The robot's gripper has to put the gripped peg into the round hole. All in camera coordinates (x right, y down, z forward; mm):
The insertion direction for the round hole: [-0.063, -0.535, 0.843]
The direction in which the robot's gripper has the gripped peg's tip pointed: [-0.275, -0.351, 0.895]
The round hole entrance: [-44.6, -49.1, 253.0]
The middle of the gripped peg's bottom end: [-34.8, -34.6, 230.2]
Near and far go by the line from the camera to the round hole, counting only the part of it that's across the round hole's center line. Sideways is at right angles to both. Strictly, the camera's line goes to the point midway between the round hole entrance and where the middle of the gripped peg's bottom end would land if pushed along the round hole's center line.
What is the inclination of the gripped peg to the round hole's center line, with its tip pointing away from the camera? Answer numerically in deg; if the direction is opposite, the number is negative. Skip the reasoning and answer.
14
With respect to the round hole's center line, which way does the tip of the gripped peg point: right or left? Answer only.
Left
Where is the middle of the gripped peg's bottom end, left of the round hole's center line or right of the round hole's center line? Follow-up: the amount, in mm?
7.7 mm right
